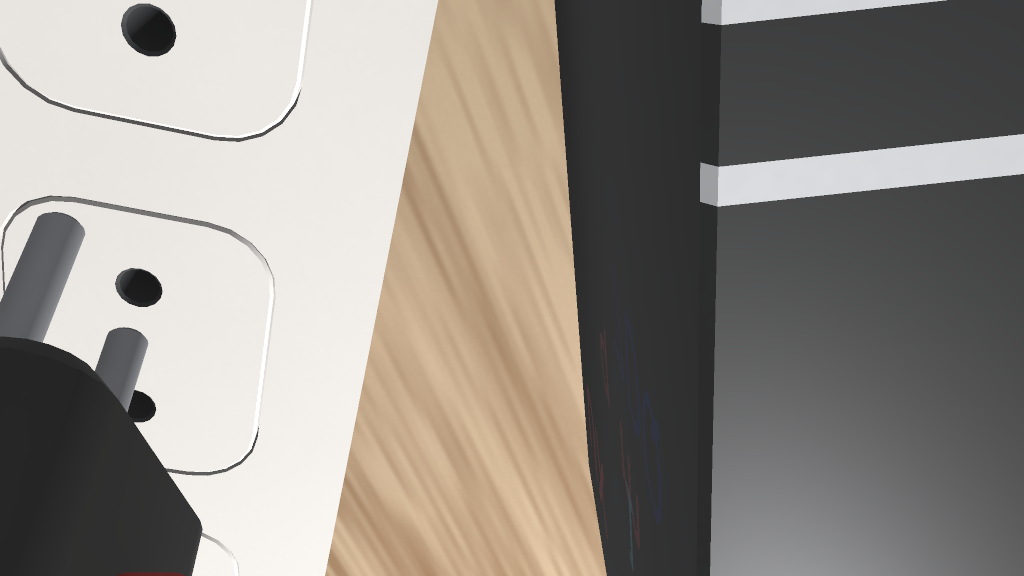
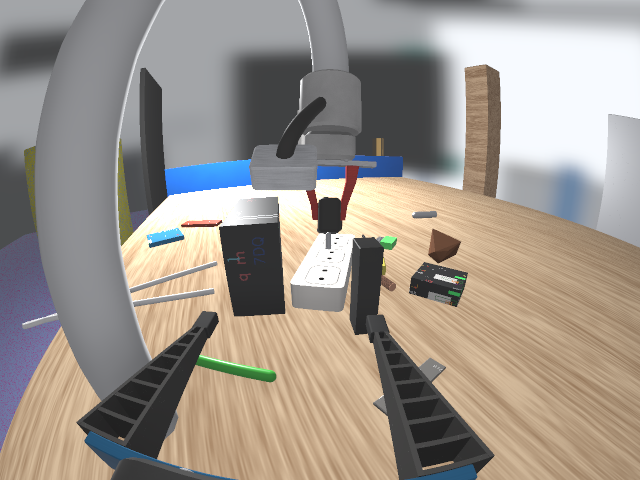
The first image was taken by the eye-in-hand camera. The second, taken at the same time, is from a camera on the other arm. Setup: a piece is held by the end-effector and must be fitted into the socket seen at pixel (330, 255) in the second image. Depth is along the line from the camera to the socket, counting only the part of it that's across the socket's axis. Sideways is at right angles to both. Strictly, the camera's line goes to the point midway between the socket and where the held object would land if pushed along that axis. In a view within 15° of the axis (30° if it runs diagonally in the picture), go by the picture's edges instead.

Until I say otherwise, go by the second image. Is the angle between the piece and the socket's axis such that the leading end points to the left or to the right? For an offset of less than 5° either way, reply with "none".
none
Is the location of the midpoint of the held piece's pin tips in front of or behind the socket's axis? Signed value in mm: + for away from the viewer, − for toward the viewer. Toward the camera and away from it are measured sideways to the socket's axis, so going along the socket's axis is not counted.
-19.3
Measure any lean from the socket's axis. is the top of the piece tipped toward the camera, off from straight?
no
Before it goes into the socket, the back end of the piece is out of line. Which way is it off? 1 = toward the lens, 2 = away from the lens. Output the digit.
2
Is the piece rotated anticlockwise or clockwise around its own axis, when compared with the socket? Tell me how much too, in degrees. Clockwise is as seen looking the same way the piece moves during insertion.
Anticlockwise, 14°
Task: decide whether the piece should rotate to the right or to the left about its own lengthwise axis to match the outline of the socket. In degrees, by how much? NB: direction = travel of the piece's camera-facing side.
Left, 14°
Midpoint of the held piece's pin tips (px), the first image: (98, 284)
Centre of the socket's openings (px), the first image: (136, 349)
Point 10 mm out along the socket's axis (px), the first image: (110, 397)
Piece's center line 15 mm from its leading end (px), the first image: (51, 411)
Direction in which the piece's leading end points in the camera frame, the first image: [0.02, -0.80, 0.60]
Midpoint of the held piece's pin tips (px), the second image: (327, 249)
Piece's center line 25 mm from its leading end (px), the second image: (328, 226)
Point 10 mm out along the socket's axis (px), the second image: (330, 247)
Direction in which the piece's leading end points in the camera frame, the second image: [-0.02, 1.00, -0.03]
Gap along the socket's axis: 15.3 mm
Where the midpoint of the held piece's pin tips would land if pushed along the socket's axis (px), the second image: (328, 261)
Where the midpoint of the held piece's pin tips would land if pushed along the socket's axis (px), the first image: (143, 217)
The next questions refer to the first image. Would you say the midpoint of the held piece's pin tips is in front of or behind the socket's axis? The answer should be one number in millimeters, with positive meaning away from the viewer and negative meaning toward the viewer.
-18.2
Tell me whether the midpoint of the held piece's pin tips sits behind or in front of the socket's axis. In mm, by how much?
In front, 18.2 mm
